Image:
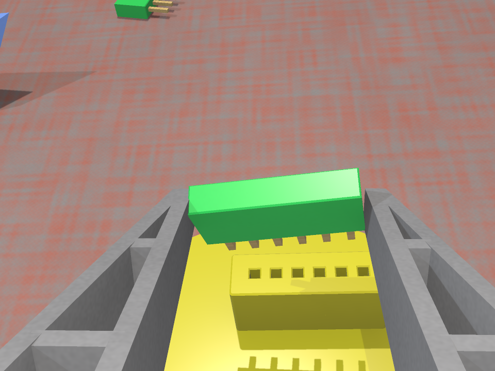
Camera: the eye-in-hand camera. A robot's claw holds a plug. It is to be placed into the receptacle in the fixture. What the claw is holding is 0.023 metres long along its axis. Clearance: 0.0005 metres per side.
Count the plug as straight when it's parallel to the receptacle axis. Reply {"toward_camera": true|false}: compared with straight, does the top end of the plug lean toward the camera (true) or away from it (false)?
{"toward_camera": true}

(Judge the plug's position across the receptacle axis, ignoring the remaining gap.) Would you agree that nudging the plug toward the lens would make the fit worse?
Yes

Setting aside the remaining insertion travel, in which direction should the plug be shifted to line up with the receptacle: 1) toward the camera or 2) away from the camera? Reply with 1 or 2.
2

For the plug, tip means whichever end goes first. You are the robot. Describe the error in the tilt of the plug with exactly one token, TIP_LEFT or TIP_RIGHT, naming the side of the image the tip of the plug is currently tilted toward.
TIP_RIGHT

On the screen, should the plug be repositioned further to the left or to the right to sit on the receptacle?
It should be repositioned further to the right.
